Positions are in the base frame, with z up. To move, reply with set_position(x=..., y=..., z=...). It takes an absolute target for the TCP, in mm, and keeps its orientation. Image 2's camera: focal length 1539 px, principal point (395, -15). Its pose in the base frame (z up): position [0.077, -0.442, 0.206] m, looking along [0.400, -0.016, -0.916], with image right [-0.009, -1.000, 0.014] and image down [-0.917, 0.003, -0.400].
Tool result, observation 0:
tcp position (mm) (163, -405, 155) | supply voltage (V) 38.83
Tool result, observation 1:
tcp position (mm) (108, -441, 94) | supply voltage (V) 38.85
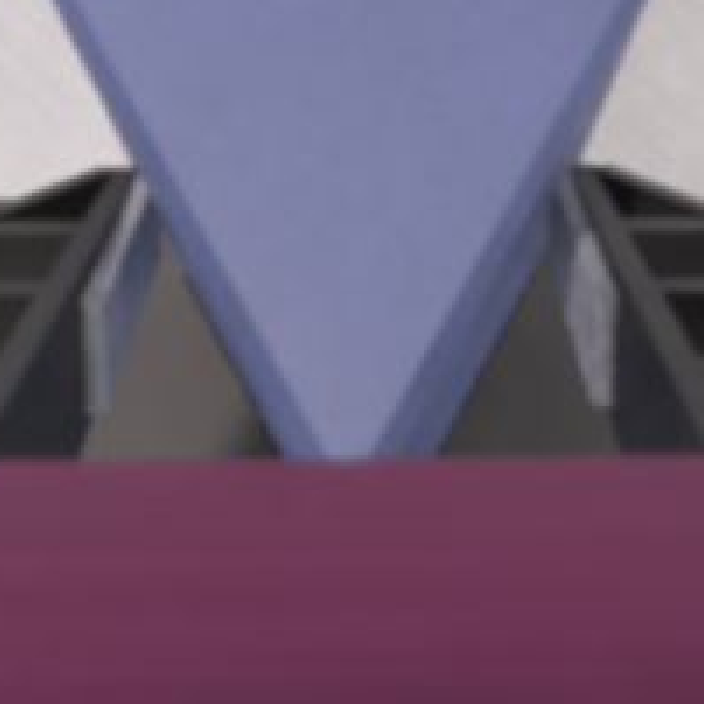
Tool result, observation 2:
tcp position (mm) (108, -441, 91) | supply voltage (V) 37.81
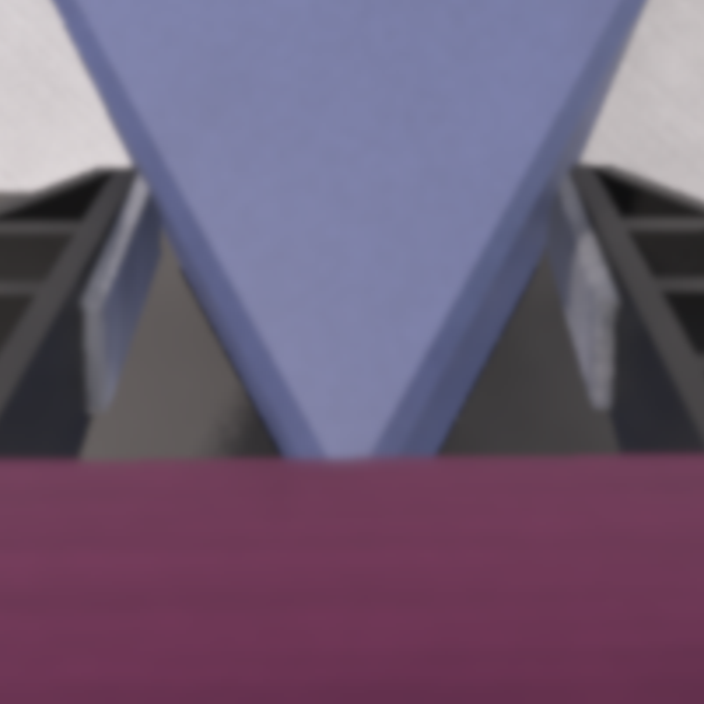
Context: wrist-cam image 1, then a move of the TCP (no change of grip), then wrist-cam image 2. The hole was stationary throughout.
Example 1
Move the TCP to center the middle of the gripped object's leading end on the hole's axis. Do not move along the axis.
set_position(x=108, y=-441, z=91)
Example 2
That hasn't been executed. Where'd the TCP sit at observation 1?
(108, -441, 94)
